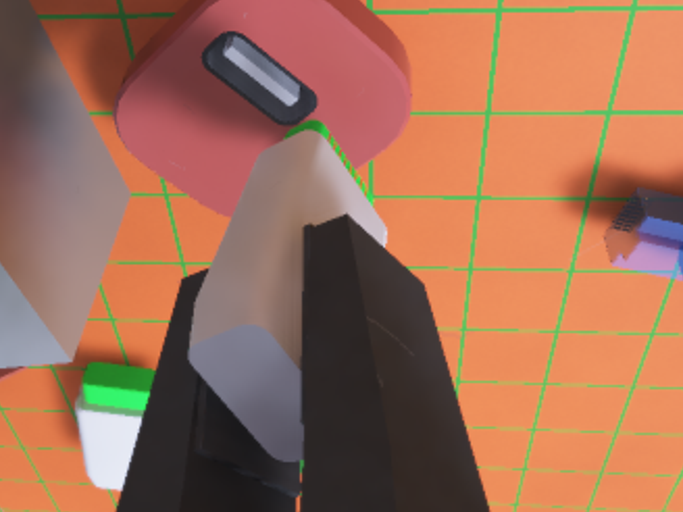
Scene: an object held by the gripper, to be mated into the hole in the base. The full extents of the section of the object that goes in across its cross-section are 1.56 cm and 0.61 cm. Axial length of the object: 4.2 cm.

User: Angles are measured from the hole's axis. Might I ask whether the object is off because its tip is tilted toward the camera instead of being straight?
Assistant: No

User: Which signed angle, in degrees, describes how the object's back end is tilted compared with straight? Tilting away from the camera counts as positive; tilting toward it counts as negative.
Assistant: -10.6°

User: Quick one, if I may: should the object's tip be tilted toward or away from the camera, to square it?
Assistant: Toward

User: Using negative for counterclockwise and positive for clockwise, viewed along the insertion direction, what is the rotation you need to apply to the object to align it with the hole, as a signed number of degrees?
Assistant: -12.2°

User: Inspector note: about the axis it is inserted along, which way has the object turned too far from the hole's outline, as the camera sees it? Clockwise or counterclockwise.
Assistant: clockwise

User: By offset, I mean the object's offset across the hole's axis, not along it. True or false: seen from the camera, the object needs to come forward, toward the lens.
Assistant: True

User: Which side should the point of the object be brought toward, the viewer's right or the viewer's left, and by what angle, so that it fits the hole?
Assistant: The viewer's left, 6.0°

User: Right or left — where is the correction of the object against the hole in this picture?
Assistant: Left

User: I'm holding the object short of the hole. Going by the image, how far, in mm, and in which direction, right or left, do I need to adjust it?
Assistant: 11.2 mm, left
